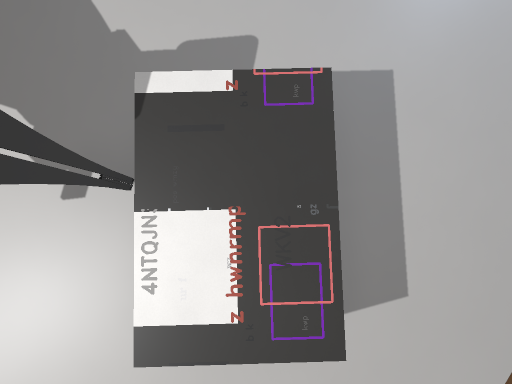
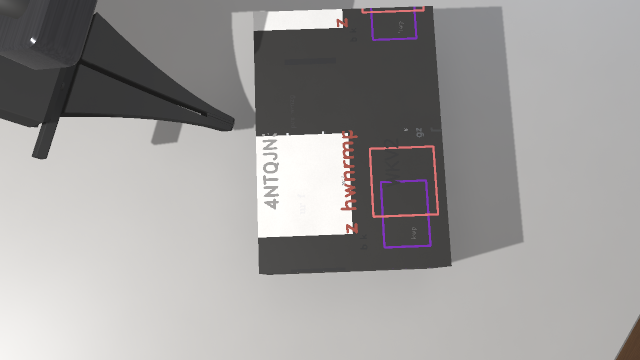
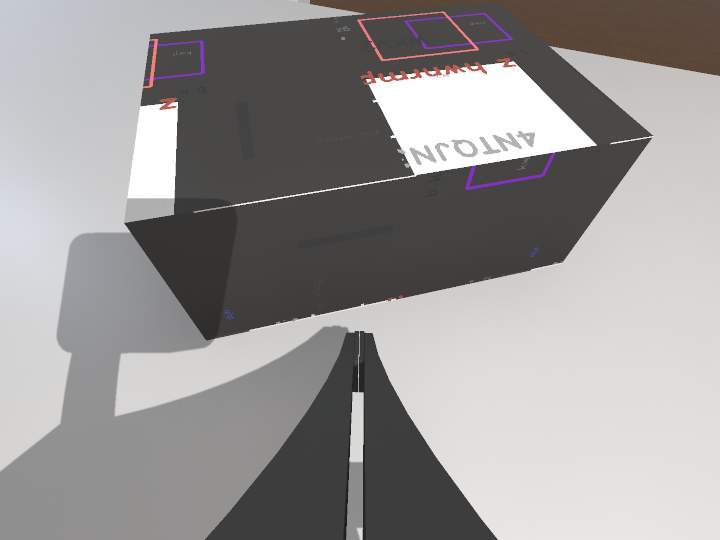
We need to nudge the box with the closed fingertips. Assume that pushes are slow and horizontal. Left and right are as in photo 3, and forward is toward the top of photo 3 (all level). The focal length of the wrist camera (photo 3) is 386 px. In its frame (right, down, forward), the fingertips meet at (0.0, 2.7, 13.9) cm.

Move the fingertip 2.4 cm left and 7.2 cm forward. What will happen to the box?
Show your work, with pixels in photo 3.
The push goes from (359, 344) to (307, 203).
In photo 3, it goes mostly up.
The center of mass is at (365, 154). Projected to the push's height, it's at (364, 190).
The push's line passes left of the center of mass.
Pushing up, left of the center of mass, turns it clockwise.
Answer: It slides, and turns clockwise by about 25° (seen from above).

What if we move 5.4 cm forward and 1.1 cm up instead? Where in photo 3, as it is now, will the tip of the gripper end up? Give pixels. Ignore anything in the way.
(359, 215)

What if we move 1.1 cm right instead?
(389, 344)

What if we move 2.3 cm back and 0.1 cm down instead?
(359, 410)

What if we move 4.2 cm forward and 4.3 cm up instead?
(360, 171)
